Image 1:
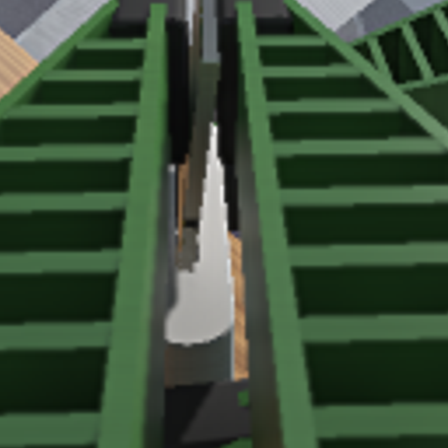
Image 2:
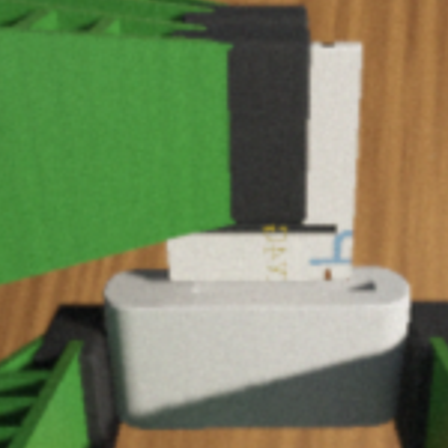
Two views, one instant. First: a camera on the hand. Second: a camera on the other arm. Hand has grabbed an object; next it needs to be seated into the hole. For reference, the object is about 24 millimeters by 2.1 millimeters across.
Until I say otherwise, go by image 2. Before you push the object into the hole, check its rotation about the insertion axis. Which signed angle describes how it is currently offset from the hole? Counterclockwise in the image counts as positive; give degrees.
-2°

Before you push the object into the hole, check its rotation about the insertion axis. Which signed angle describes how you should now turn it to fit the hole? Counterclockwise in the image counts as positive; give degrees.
+2°

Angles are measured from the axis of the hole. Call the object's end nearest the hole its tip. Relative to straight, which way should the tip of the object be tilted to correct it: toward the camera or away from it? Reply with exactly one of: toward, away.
toward

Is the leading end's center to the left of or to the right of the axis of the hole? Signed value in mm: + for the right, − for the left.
-3.3

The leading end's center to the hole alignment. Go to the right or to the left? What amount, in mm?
Right, 3.3 mm
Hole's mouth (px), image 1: [185, 192]
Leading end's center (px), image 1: [186, 201]
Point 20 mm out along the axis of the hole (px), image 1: [182, 74]
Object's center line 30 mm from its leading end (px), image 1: [207, 15]
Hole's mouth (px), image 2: [284, 285]
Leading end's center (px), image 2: [260, 276]
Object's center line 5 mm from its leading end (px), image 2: [259, 246]
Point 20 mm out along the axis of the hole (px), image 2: [286, 147]
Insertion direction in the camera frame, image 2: [0.00, 0.89, 0.46]
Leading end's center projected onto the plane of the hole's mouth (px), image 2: [260, 286]
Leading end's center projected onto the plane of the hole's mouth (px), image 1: [186, 209]
